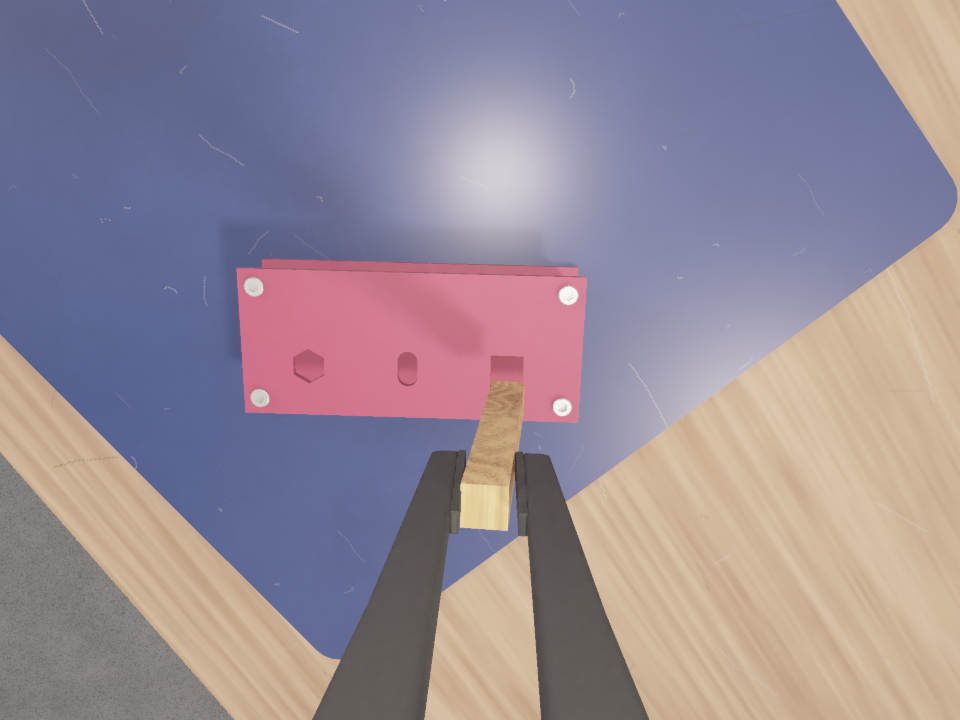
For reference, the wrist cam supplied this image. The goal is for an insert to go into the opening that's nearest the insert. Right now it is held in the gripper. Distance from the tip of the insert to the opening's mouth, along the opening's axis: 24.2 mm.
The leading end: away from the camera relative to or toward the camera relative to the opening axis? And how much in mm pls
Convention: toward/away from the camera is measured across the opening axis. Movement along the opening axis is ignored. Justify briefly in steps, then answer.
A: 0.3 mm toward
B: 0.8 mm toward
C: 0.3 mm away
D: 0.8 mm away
Leading end at [507, 397], opening at [506, 372]
Gap along the axis ≈ 24.2 mm
Pushed straight in, it lands at [506, 374]
Its miss has a component of 2.5 px away from the camera
Scale that way ≈ 3.0 px/mm
Offset = 2.5 / 3.0 = 0.8 mm
Final answer: D

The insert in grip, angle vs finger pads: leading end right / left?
right

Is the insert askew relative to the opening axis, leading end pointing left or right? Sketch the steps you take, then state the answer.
Leading end at [507, 397]
50 mm back along its center line: [493, 465]
If it were straight, that would be at [510, 465]
The difference has a component of 17.5 px left
At about 4.53 px/mm, that's 17.5 / 4.53 = 3.9 mm
Its back end leans asin(3.9 / 50) = 4° that way, so its leading end points right
Final answer: right
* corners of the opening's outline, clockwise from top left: [490, 355], [524, 356], [522, 388], [489, 387]
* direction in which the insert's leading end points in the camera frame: [0.10, -0.25, 0.96]
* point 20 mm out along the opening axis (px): [507, 390]
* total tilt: 4 degrees
